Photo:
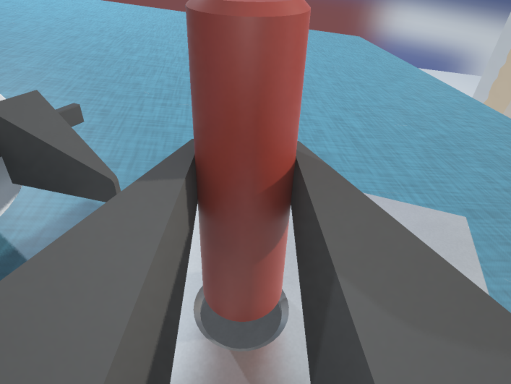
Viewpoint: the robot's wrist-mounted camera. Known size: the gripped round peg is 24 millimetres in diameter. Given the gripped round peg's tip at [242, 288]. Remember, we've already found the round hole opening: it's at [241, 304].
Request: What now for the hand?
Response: Swing the gripped round peg's rear end 5° away from the viewer, pivoting on its tip. Shift the gripped round peg 2 mm toward the viewer. Then slide it straight in.
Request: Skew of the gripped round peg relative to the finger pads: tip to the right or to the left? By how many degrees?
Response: 0°
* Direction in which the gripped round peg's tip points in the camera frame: [-0.03, 0.88, 0.48]
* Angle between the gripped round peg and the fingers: 90°
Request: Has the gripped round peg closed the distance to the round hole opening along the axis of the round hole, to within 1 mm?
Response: No
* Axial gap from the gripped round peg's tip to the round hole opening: 4 mm
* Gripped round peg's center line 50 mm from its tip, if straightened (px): [250, 141]
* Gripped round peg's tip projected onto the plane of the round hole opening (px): [242, 298]
